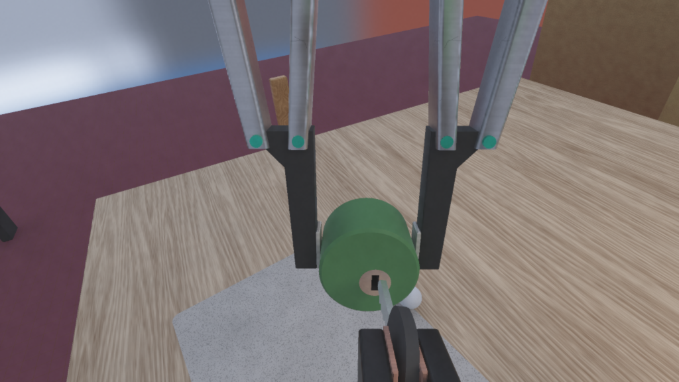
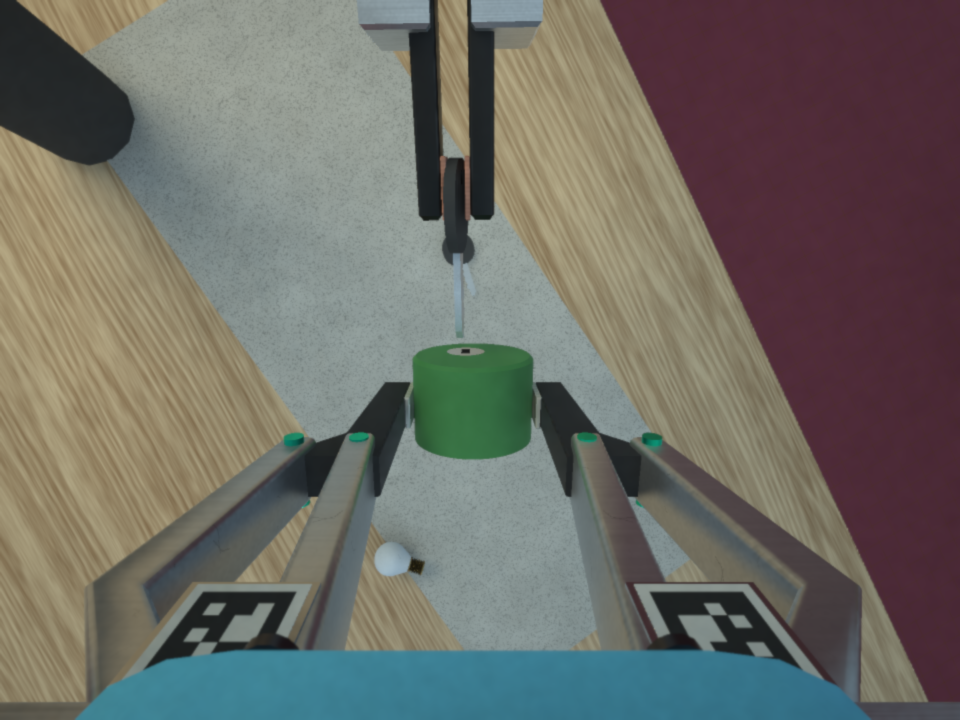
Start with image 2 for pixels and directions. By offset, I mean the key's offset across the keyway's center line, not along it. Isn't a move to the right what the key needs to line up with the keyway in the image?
Yes
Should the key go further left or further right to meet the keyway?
right
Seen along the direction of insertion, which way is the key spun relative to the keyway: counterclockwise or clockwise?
It's spun clockwise.
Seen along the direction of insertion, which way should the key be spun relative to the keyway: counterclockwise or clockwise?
It should be spun counterclockwise.
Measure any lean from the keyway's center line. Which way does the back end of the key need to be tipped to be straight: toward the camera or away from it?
The back end needs to be tipped away from the camera.
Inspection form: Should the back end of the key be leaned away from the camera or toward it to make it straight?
The back end should be leaned 9° away from the camera.
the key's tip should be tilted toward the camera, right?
yes
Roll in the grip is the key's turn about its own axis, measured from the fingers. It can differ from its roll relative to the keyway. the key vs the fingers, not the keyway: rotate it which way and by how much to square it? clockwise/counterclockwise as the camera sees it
counterclockwise, 7°
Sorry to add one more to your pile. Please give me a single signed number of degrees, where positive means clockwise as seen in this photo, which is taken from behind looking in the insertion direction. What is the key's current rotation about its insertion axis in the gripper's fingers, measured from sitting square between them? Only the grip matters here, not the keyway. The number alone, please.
7
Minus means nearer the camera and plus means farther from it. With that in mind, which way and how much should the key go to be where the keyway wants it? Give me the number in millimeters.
+3.9 mm
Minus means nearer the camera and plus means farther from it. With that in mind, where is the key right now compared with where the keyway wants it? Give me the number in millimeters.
-3.9 mm
